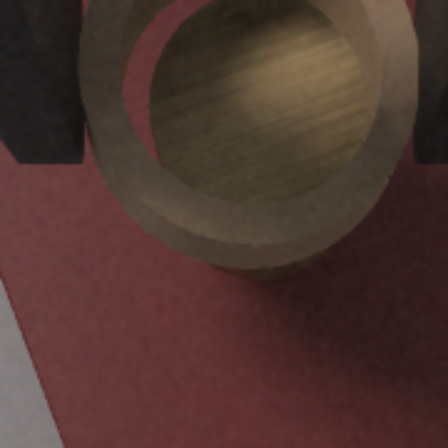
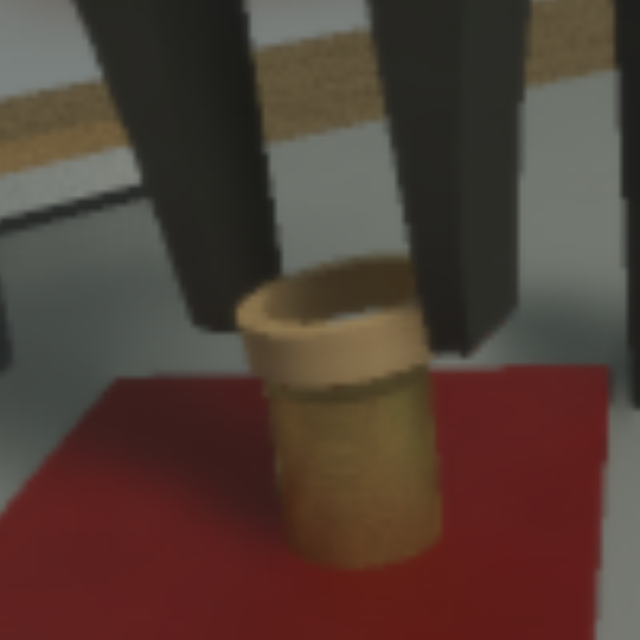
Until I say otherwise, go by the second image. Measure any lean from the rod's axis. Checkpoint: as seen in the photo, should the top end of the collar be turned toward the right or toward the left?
right

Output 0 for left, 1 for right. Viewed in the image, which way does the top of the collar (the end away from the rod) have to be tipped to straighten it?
1

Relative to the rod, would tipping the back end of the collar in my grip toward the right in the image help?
Yes

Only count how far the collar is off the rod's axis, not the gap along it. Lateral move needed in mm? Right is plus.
-2.3 mm

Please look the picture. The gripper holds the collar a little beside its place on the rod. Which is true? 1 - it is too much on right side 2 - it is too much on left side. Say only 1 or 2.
1
